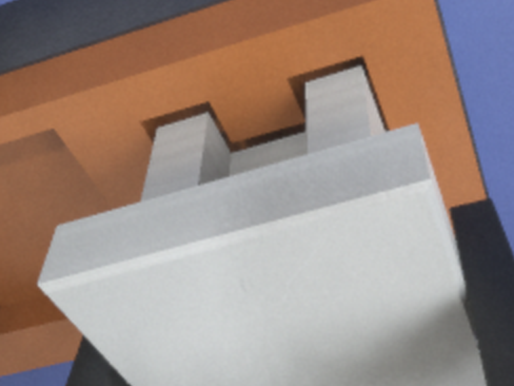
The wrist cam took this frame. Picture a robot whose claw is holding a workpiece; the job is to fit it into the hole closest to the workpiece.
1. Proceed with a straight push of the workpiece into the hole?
Yes. It's lined up and straight, so push it straight in.
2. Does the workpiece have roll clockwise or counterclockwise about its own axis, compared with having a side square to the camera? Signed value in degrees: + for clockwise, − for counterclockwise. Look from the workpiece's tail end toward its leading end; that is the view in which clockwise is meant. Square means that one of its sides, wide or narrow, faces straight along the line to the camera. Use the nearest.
-20
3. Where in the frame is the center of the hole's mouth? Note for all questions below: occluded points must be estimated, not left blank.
[289, 174]
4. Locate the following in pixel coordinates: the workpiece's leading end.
[294, 175]
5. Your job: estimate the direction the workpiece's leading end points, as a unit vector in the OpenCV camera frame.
[-0.02, -0.65, 0.76]
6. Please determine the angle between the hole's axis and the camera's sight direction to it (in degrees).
42°
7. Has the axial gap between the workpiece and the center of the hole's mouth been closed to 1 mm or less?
Yes
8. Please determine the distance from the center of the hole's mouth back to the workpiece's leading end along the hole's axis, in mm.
1 mm
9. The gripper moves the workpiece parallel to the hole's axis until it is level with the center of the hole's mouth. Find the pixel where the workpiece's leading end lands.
[294, 173]
